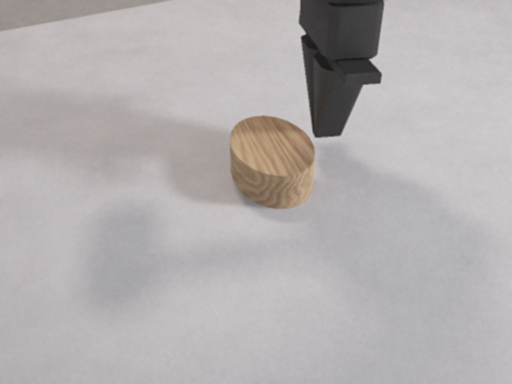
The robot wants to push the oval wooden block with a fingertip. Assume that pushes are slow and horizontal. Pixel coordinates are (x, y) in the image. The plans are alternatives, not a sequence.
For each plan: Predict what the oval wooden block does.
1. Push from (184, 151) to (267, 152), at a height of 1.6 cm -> It slides along with almost no turn.
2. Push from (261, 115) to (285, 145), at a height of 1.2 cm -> It slides, and turns clockwise by about 10° (seen from above).
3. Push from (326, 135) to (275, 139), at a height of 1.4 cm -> It slides, and turns counterclockwise by about 25° (seen from above).
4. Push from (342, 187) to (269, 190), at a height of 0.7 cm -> It slides, and turns clockwise by about 40° (seen from above).
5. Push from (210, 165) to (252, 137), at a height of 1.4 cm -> It slides, and turns clockwise by about 40° (seen from above).
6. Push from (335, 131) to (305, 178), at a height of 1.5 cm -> It slides, and turns clockwise by about 25° (seen from above).
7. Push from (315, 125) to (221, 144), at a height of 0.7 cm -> It slides, and turns counterclockwise by about 45° (seen from above).
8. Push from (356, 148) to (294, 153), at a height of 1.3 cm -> It slides along with almost no turn.
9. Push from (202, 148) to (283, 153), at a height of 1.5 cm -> It slides along with almost no turn.
